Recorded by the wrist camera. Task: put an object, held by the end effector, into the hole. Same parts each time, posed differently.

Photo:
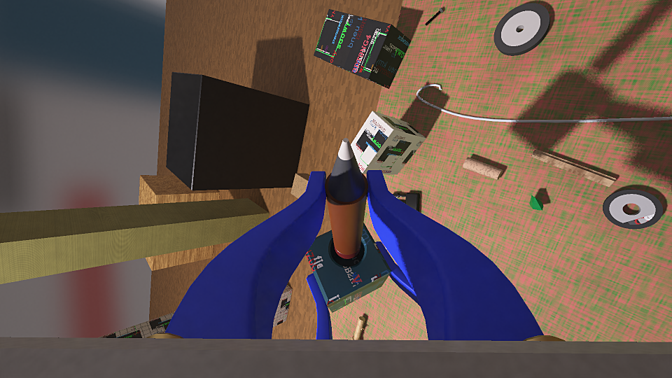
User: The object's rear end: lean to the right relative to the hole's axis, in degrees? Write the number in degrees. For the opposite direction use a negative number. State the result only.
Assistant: 0
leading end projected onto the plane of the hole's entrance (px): (347, 248)

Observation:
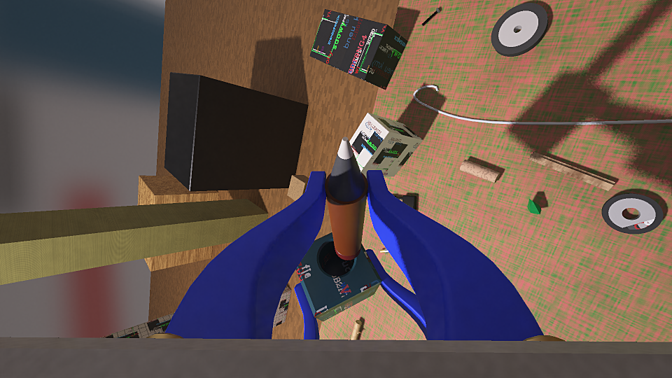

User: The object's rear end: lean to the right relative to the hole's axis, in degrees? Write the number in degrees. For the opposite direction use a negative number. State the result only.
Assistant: 0
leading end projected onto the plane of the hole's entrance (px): (347, 248)
